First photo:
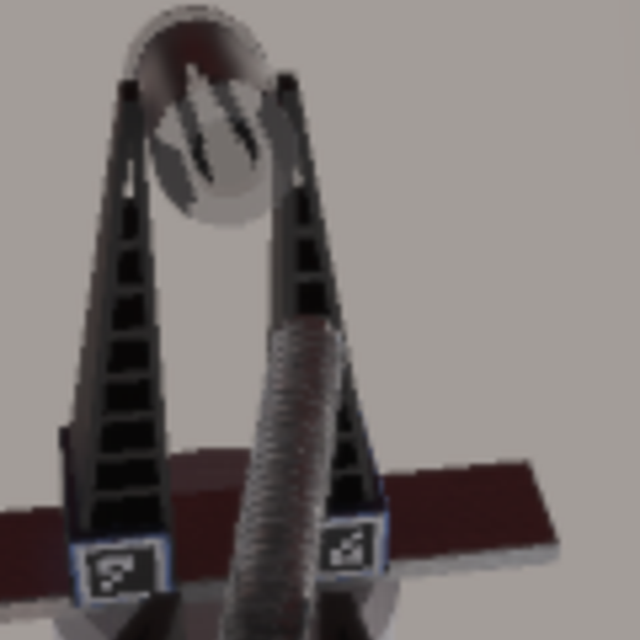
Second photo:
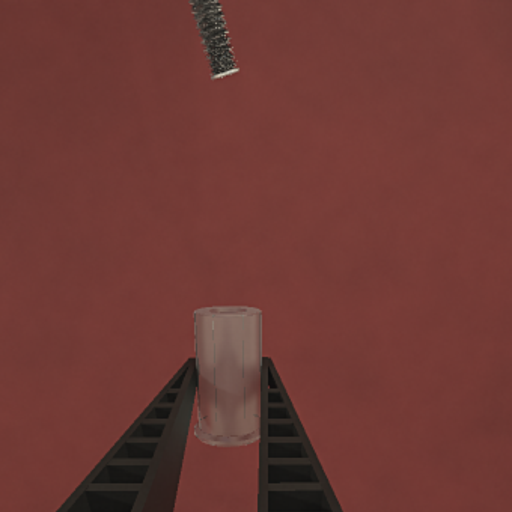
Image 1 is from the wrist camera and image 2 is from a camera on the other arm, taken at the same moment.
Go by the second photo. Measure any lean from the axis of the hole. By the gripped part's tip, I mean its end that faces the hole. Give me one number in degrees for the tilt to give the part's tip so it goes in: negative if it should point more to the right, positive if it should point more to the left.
+17°
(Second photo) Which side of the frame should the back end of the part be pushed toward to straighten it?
Right
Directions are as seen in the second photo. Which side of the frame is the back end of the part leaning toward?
Left
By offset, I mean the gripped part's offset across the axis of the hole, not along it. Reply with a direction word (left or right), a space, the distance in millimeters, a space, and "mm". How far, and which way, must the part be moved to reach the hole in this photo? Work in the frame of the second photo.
left 0.9 mm
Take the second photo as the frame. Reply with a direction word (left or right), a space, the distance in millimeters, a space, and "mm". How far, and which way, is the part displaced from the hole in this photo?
right 0.9 mm
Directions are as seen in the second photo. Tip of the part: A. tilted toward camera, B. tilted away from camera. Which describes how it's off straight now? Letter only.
B
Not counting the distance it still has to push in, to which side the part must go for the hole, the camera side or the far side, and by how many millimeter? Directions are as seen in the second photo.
To the far side, 1.8 mm.
